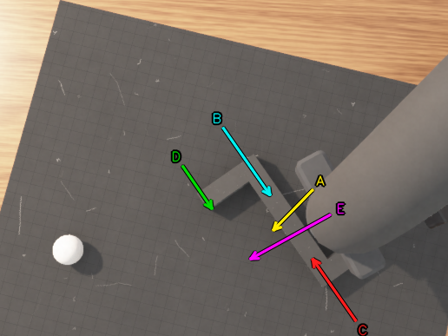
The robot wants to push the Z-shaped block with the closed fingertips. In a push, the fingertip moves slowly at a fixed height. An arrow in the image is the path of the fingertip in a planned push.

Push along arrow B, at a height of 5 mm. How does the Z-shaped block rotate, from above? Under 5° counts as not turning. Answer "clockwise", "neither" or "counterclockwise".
neither
